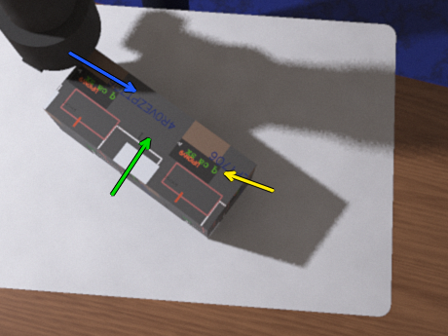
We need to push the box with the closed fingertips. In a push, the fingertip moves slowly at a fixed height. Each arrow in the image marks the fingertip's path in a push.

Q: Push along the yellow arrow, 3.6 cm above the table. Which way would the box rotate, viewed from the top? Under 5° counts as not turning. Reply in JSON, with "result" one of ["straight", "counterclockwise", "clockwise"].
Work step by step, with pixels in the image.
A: The push goes from [272, 190] to [225, 173].
In the image, it goes mostly left.
The center of mass is at [152, 146].
The push's line passes through the center of mass.
Pushing left, through the center of mass, slides it with almost no turn.
Answer: {"result": "straight"}
